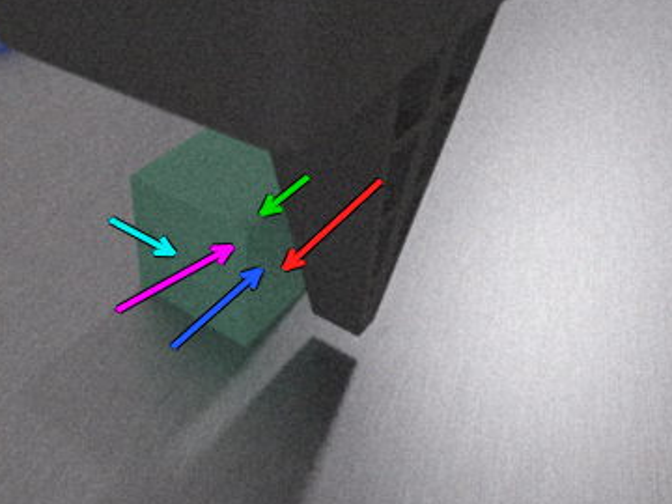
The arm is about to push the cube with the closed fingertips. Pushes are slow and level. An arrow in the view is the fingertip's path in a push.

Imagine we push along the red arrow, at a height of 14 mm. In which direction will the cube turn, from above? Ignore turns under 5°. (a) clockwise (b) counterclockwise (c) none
a
